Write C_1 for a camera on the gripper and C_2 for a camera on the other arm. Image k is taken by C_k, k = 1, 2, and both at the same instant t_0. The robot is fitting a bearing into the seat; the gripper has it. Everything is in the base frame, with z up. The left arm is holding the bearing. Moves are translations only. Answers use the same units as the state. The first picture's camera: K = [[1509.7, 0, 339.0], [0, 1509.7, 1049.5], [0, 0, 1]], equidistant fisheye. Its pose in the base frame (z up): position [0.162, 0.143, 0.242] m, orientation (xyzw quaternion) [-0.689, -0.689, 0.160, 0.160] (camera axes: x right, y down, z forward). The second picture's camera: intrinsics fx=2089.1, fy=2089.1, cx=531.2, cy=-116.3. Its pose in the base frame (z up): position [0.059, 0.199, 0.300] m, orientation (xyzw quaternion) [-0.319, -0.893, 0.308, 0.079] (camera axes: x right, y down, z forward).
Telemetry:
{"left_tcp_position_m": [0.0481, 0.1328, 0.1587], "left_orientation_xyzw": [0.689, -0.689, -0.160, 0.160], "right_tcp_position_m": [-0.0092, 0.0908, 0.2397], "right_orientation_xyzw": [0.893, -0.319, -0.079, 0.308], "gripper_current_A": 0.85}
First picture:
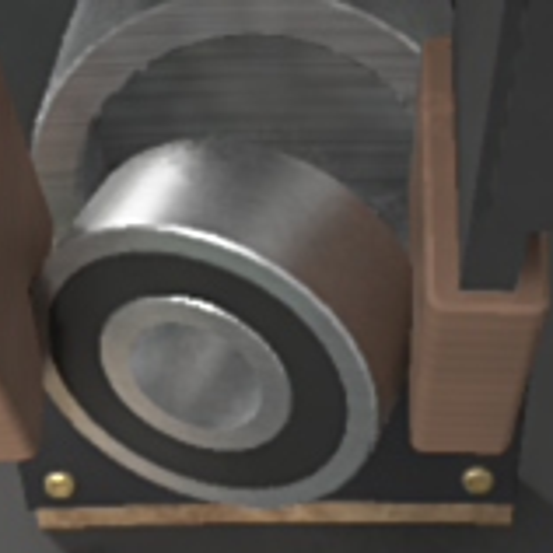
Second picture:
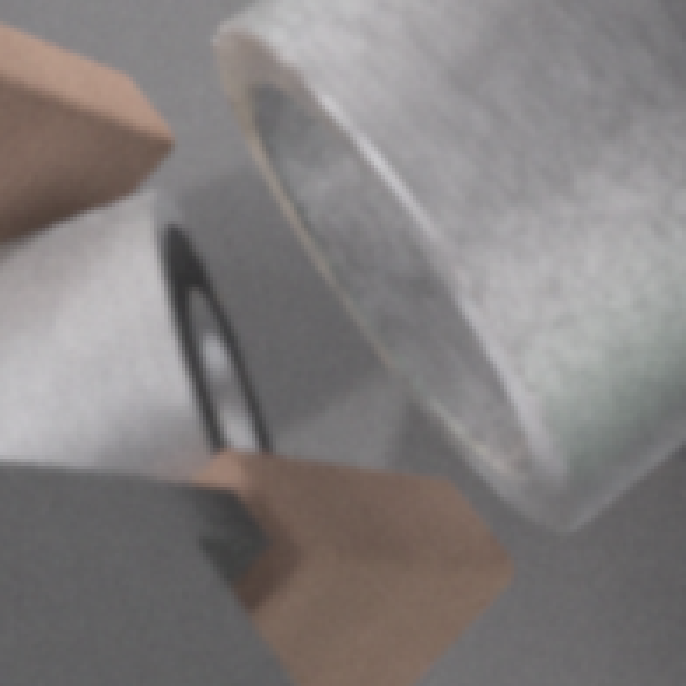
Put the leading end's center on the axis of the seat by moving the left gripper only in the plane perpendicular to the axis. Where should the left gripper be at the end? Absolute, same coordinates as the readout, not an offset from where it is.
[0.0481, 0.1327, 0.1613]

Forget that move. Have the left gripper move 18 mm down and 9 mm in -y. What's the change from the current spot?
[0.0000, -0.0090, -0.0180]
